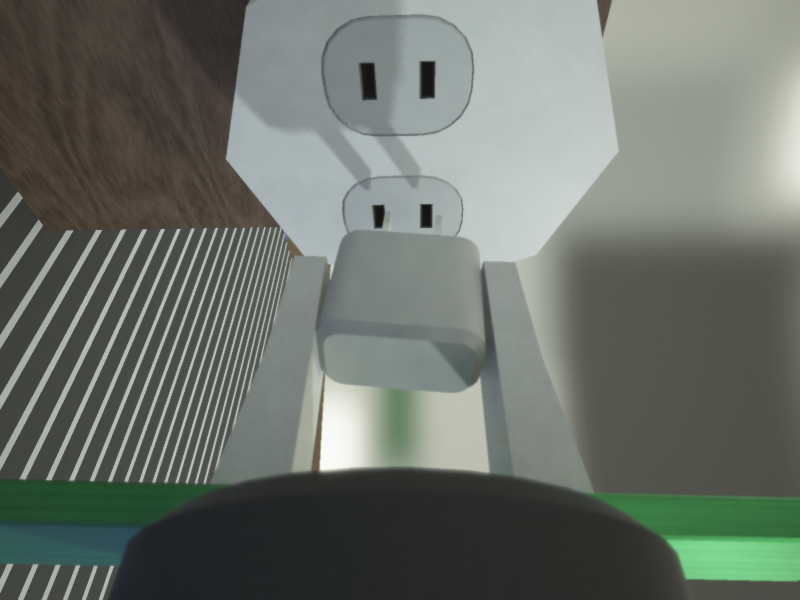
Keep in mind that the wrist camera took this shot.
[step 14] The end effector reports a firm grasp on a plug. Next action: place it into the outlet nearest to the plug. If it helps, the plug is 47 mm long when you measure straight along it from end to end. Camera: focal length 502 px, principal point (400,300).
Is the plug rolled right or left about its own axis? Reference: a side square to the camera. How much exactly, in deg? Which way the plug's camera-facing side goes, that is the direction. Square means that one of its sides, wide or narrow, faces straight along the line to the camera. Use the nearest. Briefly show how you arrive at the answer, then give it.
Across its tip, its midline runs from (385,221) to (440,225)
Square to the camera, that would run from (385,220) to (440,225)
So it's rolled about 2° left
So: Left, 2 deg
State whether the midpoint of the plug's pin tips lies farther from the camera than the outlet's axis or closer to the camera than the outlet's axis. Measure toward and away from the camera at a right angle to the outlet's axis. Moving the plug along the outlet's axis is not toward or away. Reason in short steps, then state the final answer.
Tip at (413,223), outlet at (402,216)
Gap along the axis ≈ 6.7 mm
Pushed straight in, it lands at (412,206)
Its miss has a component of 9.8 px closer to the camera
Scale that way ≈ 2.99 px/mm
Offset = 9.8 / 2.99 = 3.3 mm
So: Closer
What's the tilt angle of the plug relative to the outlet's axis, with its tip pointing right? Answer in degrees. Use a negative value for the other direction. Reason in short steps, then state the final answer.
Tip at (413,223)
30 mm back along its center line: (404,303)
If it were straight, that would be at (413,312)
The difference has a component of 8.7 px left
At about 4.68 px/mm, that's 8.7 / 4.68 = 1.9 mm
Its back end leans asin(1.9 / 30) = 4° that way, so its tip points right
So: 4
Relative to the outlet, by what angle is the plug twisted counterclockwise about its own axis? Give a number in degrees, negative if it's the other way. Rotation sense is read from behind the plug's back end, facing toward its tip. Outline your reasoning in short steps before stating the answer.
Across its tip, its midline runs from (385,221) to (440,225)
Matched to the outlet, that would run from (385,222) to (440,223)
So it's rolled about 3° clockwise
So: -3
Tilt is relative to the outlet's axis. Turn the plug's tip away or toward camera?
toward
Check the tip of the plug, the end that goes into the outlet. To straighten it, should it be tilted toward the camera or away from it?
Toward the camera
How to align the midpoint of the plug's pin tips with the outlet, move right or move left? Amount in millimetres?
Left, 2.7 mm
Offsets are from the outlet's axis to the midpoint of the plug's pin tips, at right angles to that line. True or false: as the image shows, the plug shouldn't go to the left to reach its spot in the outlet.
False
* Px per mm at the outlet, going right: 3.7
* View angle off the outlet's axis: 39 deg
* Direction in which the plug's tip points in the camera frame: [0.08, -0.68, 0.73]
